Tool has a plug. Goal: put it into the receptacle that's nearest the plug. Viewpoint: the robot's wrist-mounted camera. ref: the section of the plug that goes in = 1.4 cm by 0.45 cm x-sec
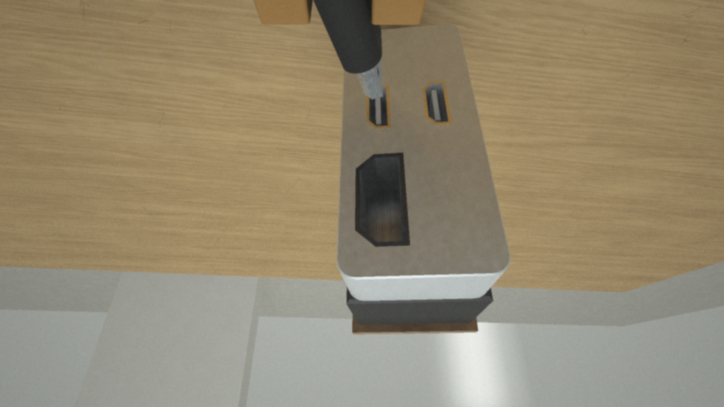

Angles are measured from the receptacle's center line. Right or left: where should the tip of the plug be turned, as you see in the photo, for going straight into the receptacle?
left
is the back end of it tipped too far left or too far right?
left
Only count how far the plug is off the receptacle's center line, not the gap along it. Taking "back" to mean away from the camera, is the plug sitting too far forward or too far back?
too far forward
